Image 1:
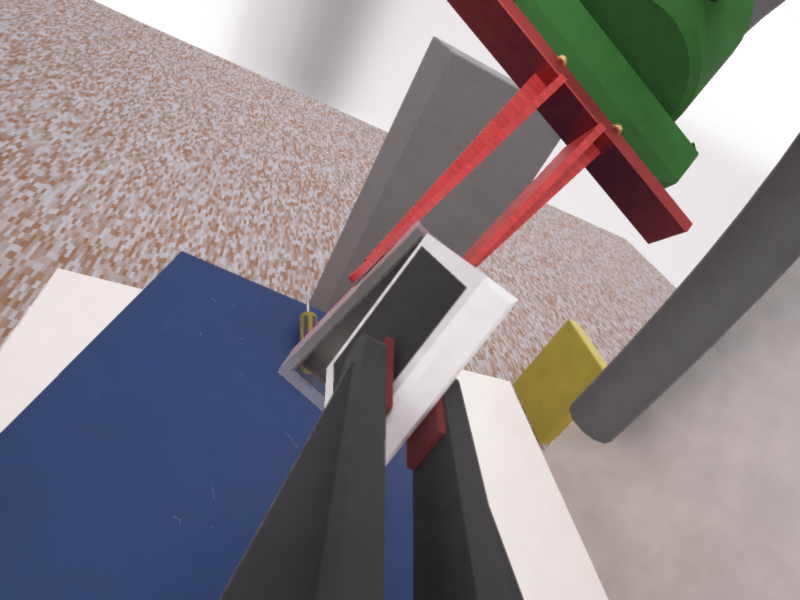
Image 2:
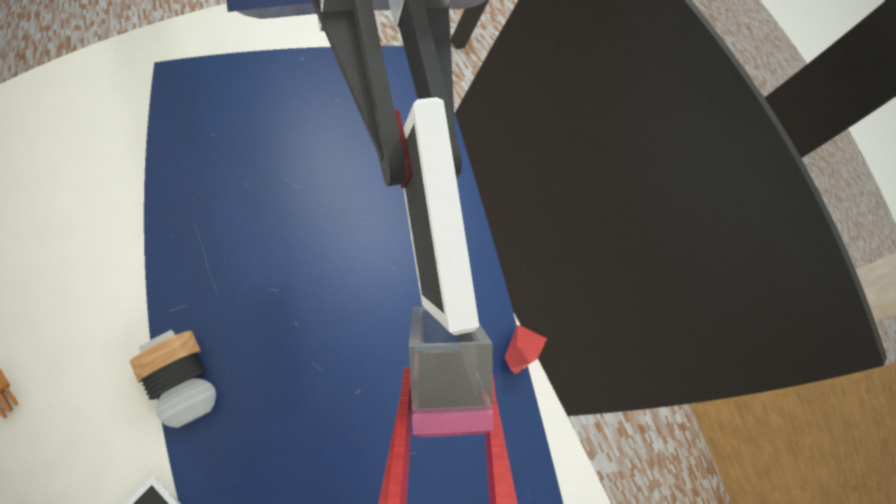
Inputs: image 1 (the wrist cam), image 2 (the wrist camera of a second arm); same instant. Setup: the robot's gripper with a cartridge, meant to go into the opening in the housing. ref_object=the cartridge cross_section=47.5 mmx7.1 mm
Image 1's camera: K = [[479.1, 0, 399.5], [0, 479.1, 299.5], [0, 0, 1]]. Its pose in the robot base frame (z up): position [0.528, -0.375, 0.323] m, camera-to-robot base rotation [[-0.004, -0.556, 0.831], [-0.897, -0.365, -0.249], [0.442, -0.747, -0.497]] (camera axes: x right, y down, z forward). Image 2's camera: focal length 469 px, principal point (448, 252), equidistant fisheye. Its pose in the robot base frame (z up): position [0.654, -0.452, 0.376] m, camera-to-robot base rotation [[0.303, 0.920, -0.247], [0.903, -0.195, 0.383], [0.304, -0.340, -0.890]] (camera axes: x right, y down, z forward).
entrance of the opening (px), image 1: (372, 322)
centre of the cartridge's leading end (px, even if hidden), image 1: (385, 308)
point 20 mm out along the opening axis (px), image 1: (370, 340)
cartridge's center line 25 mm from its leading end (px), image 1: (395, 338)
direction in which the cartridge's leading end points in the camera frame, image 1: [-0.12, -0.26, 0.96]
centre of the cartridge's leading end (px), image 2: (446, 318)
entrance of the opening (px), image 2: (444, 321)
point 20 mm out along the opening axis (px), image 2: (442, 254)
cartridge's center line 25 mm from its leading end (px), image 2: (432, 230)
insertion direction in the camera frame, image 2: [0.03, 1.00, 0.04]
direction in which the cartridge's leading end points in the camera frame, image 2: [0.16, 0.99, 0.05]
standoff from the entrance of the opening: 2.1 mm
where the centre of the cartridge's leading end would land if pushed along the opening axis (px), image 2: (446, 325)
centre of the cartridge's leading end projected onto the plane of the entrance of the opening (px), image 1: (385, 306)
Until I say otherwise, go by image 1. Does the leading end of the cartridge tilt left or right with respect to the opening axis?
left
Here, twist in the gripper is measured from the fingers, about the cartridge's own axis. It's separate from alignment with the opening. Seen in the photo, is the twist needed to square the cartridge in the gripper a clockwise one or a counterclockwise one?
It's a counterclockwise twist.
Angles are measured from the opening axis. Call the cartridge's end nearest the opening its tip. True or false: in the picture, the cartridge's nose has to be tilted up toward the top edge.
False
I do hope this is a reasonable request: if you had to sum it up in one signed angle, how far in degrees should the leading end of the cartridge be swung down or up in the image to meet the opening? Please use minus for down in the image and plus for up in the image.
-5°
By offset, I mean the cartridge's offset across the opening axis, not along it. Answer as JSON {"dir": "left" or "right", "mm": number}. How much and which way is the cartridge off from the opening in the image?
{"dir": "right", "mm": 3.8}
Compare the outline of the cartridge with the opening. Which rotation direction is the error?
Counterclockwise
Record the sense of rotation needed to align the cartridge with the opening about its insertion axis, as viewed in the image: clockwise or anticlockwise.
clockwise
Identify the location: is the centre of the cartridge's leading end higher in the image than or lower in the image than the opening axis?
higher
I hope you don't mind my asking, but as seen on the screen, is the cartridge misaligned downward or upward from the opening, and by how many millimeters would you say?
Upward, 4.5 mm
